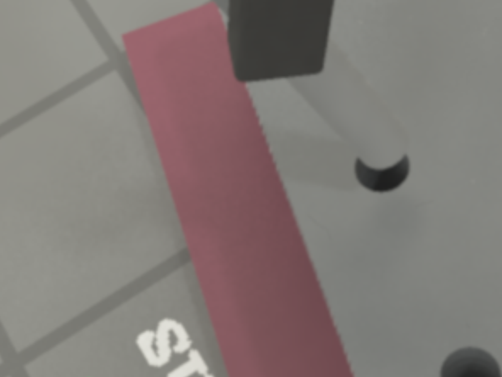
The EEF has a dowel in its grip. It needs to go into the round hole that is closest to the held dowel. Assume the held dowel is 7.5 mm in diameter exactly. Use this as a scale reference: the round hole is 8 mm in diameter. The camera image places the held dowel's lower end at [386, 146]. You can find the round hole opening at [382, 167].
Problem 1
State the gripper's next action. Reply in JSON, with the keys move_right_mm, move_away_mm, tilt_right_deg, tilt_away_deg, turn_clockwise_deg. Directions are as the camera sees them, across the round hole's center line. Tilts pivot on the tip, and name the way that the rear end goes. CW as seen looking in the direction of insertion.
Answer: {"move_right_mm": -1.2, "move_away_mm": 2.6, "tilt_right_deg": 17, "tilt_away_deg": -3, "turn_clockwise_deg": 0}
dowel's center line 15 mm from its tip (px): [341, 95]
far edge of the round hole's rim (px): [377, 143]
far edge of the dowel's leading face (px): [383, 129]
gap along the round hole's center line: 10.5 mm
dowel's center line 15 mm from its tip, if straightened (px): [375, 91]
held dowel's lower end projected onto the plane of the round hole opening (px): [393, 181]
